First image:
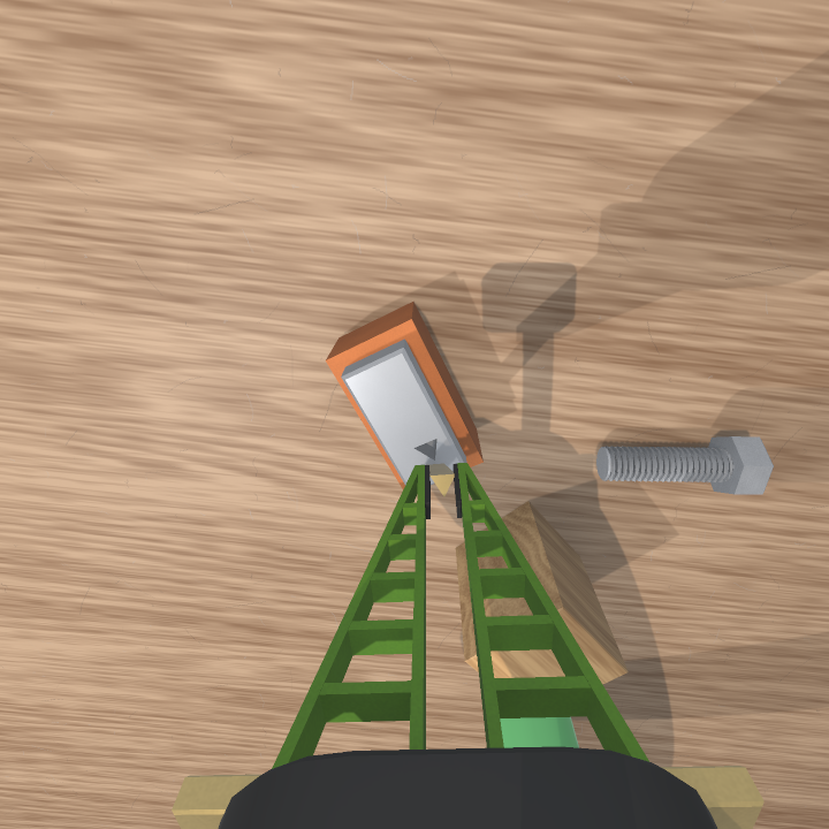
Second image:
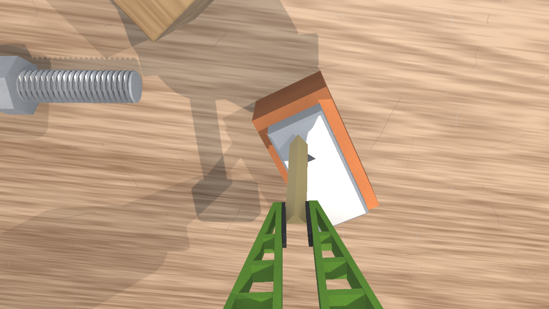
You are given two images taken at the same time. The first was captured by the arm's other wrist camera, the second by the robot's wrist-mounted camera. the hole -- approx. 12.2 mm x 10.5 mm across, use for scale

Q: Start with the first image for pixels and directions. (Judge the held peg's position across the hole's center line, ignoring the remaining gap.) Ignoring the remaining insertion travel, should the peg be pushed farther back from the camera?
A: No.
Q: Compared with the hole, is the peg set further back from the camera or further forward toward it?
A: Further back
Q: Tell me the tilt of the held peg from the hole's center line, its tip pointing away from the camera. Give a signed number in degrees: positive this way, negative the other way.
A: +27
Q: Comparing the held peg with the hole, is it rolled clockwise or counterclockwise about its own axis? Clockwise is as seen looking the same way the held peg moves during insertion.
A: Clockwise
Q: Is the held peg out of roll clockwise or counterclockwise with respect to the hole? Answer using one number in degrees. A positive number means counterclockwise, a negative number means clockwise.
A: -22
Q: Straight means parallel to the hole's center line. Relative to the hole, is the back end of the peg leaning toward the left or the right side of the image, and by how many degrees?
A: Toward the right side, 4 degrees
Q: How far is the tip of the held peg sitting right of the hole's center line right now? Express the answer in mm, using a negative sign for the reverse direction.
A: +2.5
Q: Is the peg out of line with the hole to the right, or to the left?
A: right
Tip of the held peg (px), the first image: [434, 470]
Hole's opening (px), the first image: [428, 449]
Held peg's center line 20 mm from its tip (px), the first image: [437, 474]
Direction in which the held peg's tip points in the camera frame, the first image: [-0.04, 0.03, 1.00]
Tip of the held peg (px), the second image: [298, 141]
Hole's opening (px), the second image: [303, 157]
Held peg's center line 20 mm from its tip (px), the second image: [297, 172]
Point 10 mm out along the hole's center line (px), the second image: [304, 166]
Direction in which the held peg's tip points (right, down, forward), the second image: [0.07, -0.78, 0.62]
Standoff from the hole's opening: 1.8 mm
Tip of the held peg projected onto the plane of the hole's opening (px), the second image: [298, 140]
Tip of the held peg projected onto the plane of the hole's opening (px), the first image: [434, 468]
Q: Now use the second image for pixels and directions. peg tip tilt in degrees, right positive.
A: 6
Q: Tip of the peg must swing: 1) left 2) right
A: 1
